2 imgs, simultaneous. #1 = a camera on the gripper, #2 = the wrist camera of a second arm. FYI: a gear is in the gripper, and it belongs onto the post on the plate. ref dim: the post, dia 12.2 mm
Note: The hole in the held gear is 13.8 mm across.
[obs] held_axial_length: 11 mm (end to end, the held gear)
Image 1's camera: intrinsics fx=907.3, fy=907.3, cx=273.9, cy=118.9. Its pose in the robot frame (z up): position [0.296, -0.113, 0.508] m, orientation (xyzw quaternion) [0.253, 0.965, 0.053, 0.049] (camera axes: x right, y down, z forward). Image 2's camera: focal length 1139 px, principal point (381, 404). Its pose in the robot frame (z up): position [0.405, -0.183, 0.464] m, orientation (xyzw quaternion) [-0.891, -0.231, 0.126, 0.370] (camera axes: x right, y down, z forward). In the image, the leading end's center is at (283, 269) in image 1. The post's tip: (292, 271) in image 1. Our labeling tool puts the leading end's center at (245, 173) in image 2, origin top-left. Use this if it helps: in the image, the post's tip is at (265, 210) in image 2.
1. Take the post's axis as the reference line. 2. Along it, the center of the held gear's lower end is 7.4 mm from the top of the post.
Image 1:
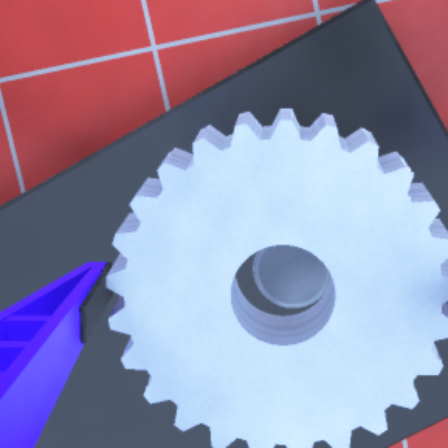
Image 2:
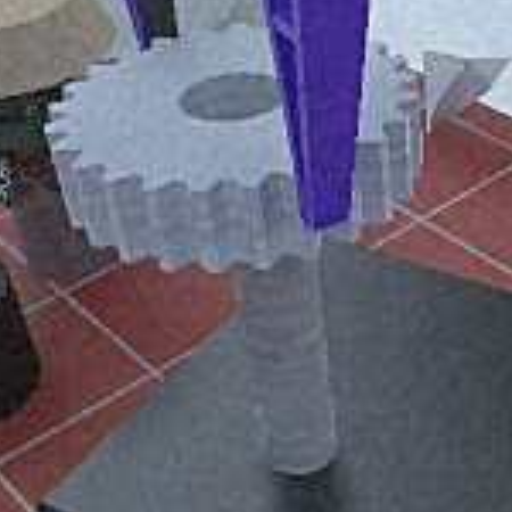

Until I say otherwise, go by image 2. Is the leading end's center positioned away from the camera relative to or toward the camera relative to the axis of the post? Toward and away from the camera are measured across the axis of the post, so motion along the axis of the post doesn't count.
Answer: toward

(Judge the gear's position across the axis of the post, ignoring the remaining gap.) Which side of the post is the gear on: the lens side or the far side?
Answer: the lens side

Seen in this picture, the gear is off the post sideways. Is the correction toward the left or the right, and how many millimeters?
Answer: Toward the right, 1.9 mm

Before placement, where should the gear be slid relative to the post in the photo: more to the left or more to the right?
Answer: It should be slid more to the right.

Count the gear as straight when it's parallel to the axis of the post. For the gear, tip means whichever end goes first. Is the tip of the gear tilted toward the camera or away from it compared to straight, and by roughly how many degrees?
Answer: Toward the camera, 3°
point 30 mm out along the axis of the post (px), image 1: (280, 345)
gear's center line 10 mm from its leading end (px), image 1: (283, 293)
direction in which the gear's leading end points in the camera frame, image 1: [0.01, -0.15, 0.99]
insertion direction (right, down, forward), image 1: [0.07, -0.13, 0.99]
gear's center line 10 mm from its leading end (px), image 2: (233, 102)
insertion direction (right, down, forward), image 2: [0.05, 0.72, 0.69]
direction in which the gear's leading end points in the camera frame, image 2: [0.06, 0.76, 0.65]
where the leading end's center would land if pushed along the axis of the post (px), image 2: (252, 219)
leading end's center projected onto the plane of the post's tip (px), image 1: (286, 255)
